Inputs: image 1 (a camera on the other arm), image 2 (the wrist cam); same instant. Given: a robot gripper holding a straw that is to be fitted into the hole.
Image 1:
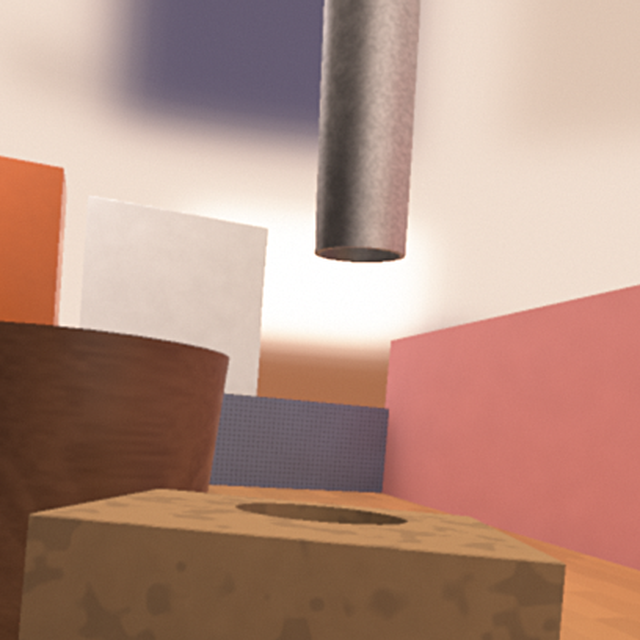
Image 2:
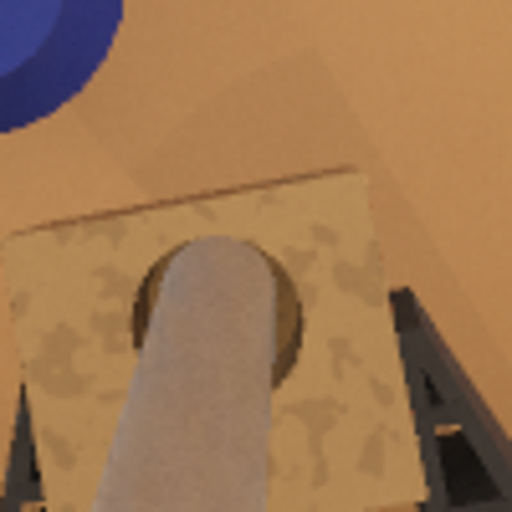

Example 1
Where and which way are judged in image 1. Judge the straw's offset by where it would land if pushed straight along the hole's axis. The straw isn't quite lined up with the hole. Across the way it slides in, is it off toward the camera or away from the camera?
away

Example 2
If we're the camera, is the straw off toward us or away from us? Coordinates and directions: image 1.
away from us

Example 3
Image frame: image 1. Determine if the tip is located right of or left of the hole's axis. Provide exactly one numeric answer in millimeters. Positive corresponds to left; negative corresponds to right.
-1.7

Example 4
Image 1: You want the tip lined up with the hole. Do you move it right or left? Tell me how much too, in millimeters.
Left, 1.7 mm

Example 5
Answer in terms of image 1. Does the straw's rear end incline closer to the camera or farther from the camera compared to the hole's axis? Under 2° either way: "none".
Closer

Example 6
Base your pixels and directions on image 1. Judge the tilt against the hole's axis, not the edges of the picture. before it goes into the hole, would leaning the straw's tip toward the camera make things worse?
no

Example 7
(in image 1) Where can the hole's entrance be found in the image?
(321, 512)

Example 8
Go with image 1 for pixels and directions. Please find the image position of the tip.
(359, 255)

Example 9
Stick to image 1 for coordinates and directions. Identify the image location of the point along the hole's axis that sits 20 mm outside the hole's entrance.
(337, 317)

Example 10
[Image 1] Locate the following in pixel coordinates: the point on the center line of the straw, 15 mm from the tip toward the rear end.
(366, 110)

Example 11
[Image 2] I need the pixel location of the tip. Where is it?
(218, 292)

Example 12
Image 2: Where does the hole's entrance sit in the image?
(217, 324)

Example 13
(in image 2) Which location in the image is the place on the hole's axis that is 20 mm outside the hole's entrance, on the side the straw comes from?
(212, 342)

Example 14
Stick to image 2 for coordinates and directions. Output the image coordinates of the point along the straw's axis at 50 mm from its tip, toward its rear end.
(192, 443)

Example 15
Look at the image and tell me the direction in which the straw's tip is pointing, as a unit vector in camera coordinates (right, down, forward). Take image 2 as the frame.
[0.06, 0.02, 1.00]

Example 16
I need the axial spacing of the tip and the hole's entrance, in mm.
27.9 mm

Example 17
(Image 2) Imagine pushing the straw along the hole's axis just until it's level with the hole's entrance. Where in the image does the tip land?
(224, 273)

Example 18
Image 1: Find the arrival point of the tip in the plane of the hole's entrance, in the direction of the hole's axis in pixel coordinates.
(338, 510)

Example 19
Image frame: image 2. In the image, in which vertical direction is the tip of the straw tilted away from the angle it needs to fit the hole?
Up
